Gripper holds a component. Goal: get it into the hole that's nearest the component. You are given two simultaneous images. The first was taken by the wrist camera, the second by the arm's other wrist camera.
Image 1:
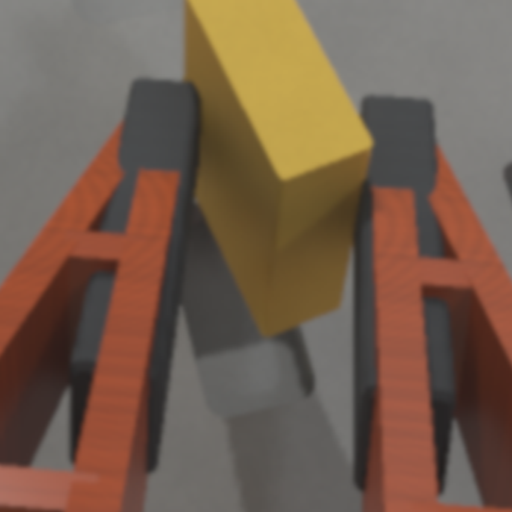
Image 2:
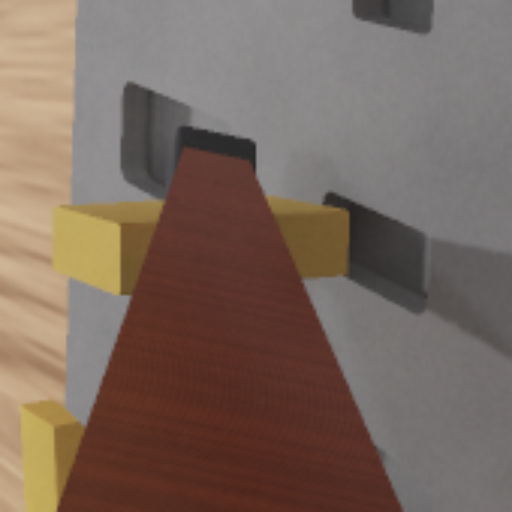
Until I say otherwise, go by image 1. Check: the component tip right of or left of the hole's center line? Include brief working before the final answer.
Tip at (259, 233), hole at (236, 300)
Gap along the axis ≈ 9.4 mm
Pushed straight in, it lands at (258, 272)
Its miss has a component of 21.8 px right
Scale that way ≈ 10.22 px/mm
Offset = 21.8 / 10.22 = 2.1 mm
Answer: right
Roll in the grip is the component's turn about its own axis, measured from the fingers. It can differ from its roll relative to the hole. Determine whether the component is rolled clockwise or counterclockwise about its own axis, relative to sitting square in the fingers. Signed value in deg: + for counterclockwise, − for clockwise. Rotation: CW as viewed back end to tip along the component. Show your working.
Across its tip, its midline runs from (220, 248) to (297, 218)
Square in the fingers, that would run from (217, 230) to (301, 237)
So it's rolled about 28° counterclockwise
Answer: +28
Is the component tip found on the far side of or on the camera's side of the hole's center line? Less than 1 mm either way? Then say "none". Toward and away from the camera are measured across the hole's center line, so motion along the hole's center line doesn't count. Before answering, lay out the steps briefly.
Image 1: tip at (259, 233), hole at (236, 300)
Image 2: tip at (303, 233), hole at (371, 250)
Let g be the gap along the axis, d the offset away from image 1's camera, and s the offset to the right in image 1
s ≈ 2.1 mm
In image 1 it looks 6.1 mm out along the axis: 0.37 g + 0.93 d - 0.02 s = 6.1
In image 2 it looks 8.1 mm out along the axis: 0.8 g + 0.48 d - 0.36 s = 8.1
Solving: g = 9.3 mm, d = 2.9 mm
Answer: far side
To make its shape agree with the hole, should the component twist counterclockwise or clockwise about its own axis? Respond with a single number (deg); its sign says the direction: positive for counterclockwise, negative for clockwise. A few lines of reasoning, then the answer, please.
Across its tip, its midline runs from (220, 248) to (297, 218)
Matched to the hole, that would run from (218, 242) to (300, 225)
So it's rolled about 10° counterclockwise
Answer: -10
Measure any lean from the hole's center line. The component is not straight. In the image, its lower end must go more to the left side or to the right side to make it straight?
right
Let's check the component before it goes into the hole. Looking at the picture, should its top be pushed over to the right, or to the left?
Left
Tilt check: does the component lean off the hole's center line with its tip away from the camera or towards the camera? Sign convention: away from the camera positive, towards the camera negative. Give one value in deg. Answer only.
-2
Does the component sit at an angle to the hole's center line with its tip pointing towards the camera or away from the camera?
towards
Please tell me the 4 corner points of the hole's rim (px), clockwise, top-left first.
(158, 210), (261, 187), (320, 395), (210, 421)
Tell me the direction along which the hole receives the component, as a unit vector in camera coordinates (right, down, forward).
[0.03, 0.54, 0.84]
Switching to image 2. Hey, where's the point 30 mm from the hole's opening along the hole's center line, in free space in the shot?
(169, 280)
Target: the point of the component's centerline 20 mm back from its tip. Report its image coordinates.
(163, 242)
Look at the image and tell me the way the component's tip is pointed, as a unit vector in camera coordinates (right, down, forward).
[0.90, -0.01, 0.44]
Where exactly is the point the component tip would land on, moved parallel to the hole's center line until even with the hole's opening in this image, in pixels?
(362, 224)
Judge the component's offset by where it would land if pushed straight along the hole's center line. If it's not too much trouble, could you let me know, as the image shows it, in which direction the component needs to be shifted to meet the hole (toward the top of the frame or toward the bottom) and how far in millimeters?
Toward the bottom of the frame, 3.4 mm
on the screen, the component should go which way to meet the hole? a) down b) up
a
